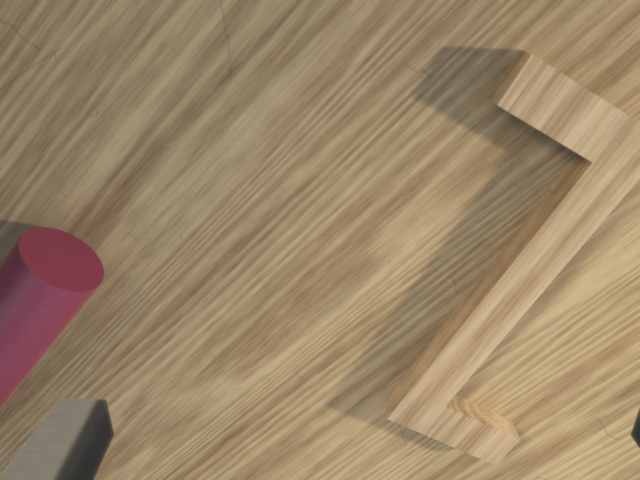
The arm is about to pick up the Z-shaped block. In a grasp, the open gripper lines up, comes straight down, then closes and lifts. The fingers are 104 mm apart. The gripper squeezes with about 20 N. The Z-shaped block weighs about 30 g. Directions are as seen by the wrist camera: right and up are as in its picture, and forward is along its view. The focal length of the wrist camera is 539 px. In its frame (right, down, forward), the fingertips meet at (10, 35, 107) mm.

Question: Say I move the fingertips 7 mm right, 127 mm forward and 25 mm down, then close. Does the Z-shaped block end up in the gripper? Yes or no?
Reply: Yes

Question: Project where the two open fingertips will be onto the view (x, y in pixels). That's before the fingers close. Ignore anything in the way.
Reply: (240, 377) and (480, 377)
